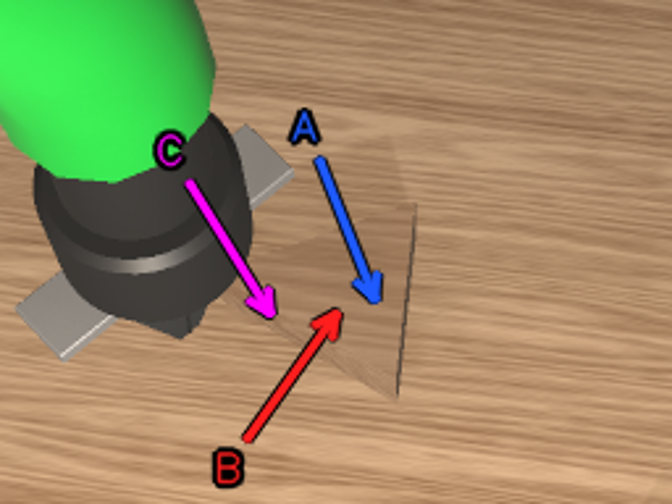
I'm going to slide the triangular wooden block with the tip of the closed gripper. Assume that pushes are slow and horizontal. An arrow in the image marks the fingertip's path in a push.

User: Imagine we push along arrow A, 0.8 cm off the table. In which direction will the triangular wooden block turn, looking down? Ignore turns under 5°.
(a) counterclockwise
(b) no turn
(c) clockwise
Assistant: c
